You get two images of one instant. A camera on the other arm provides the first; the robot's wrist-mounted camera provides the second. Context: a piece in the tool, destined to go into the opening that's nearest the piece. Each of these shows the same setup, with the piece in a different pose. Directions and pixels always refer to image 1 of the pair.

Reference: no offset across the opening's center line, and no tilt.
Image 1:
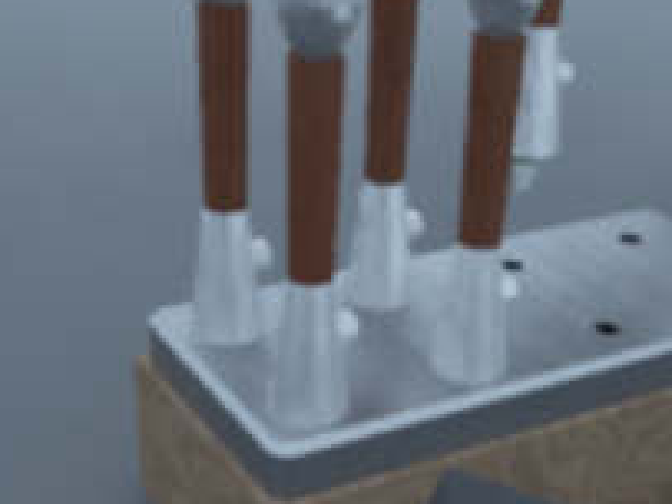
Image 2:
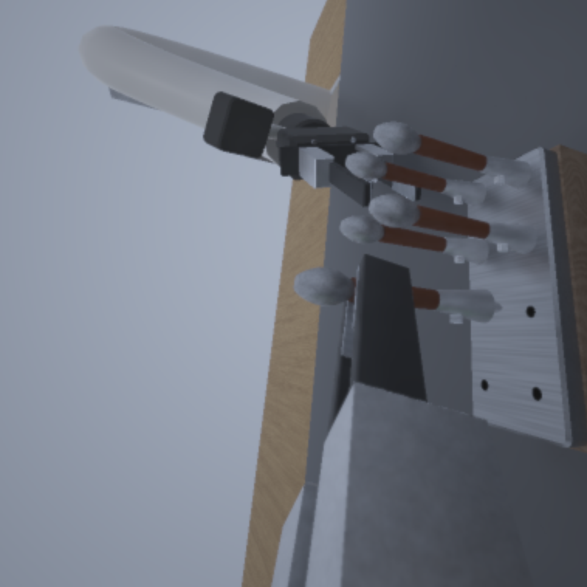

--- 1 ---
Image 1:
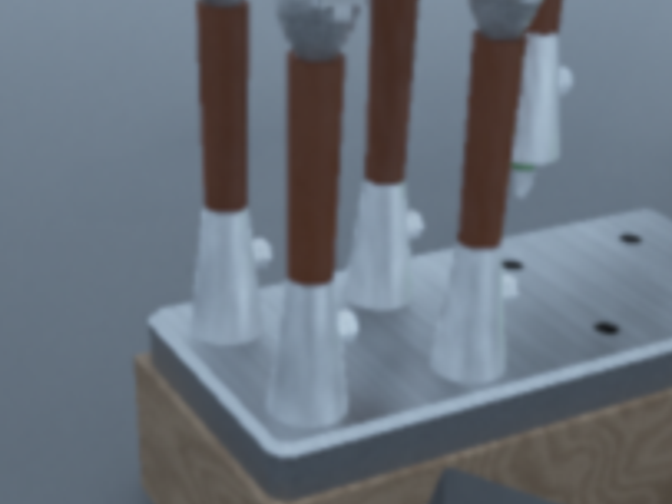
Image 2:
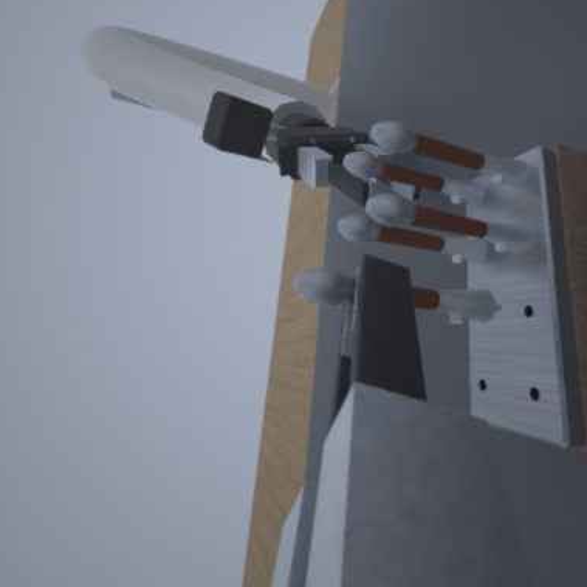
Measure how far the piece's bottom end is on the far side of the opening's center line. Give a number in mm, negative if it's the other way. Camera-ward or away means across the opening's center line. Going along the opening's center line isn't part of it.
-0.1
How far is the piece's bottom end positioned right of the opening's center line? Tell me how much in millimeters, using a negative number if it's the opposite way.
0.0
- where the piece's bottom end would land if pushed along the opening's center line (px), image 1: (511, 265)
